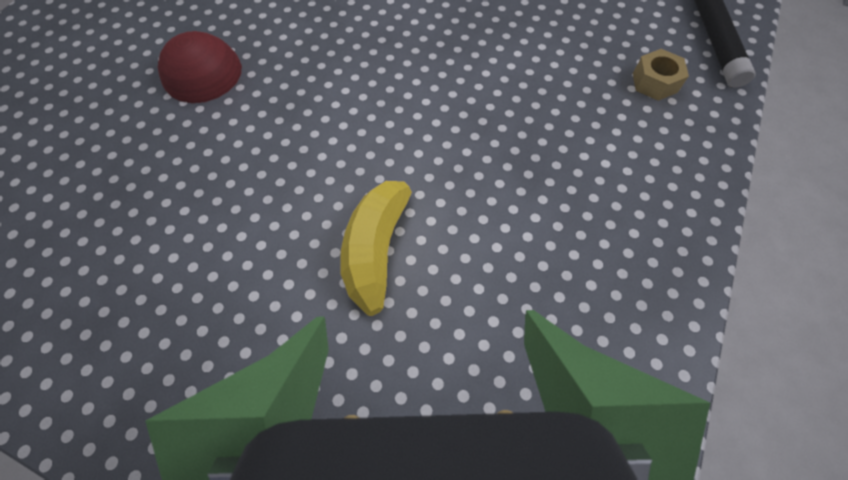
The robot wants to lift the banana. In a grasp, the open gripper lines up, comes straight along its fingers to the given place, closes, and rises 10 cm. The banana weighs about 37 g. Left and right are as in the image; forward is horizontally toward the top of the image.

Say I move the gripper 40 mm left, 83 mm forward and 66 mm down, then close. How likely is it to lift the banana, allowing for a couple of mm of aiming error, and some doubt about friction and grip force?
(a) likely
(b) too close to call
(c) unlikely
b
